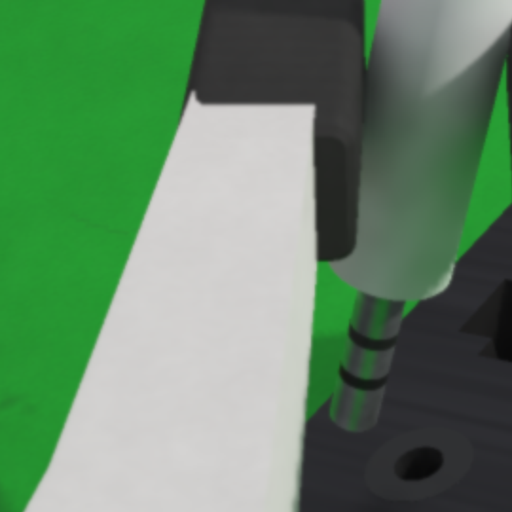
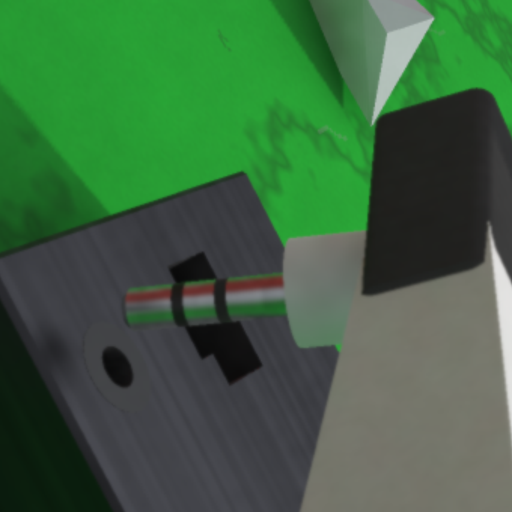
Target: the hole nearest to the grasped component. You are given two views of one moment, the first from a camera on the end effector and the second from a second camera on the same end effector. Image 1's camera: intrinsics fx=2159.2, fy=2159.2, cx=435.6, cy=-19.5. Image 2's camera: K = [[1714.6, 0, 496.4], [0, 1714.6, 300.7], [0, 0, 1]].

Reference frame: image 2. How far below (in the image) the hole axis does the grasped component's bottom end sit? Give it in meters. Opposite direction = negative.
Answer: -0.0038
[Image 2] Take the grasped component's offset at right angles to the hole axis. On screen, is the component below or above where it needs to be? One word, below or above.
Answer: above
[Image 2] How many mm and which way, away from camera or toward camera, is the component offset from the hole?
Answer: 1.5 mm toward the camera.
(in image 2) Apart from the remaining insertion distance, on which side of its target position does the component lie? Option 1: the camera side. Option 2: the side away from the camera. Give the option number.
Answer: 1
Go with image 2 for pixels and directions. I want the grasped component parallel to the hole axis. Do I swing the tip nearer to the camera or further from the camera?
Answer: further
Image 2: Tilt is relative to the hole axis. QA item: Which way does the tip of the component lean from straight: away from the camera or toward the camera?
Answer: The tip leans 13.7° toward the camera.
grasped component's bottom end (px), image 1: (352, 421)
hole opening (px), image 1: (418, 464)
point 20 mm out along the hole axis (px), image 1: (350, 237)
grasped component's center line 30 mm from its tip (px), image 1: (435, 64)
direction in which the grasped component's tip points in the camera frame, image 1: [-0.20, 0.88, 0.44]
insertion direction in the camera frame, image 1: [0.23, 0.87, 0.43]
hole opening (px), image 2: (117, 367)
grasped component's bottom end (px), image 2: (126, 310)
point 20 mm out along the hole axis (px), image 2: (311, 267)
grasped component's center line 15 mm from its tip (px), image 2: (308, 291)
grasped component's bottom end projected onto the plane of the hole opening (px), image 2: (86, 331)
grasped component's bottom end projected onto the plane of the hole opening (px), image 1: (366, 467)
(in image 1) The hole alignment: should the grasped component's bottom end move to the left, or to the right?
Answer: right
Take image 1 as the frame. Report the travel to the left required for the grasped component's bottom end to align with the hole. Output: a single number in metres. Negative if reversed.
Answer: -0.0037
